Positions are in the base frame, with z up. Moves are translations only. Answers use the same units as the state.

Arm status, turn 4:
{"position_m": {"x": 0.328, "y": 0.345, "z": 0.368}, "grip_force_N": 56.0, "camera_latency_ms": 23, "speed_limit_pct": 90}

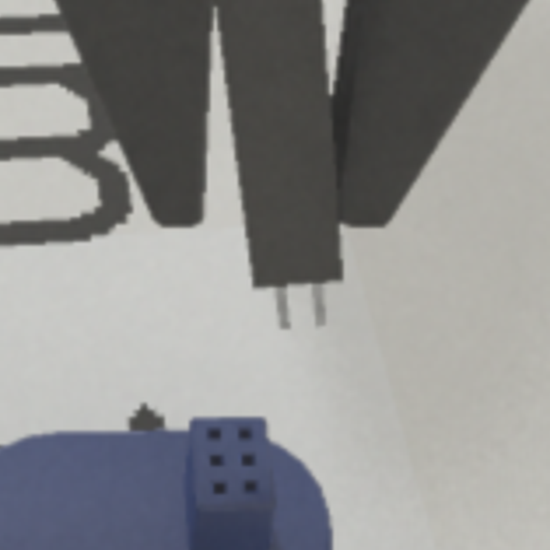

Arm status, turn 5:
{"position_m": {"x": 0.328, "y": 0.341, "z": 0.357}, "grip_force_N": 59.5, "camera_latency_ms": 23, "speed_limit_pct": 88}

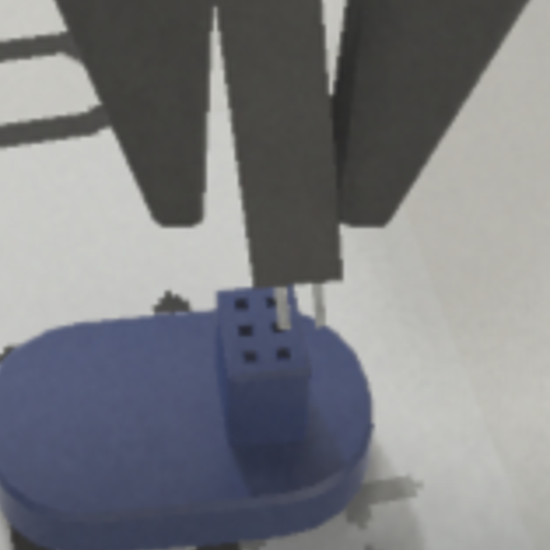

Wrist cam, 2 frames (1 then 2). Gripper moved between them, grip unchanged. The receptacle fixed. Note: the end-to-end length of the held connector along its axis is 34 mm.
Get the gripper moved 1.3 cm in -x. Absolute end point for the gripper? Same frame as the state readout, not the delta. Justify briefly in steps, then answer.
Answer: Now at {"x": 0.328, "y": 0.341, "z": 0.357}
Move by {"x": -0.013, "y": 0.000, "z": 0.000}
x: 0.328 - 0.013 = 0.315
y: 0.341 + 0.000 = 0.341
z: 0.357 + 0.000 = 0.357
Answer: {"x": 0.315, "y": 0.341, "z": 0.357}

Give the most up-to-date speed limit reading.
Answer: 88%
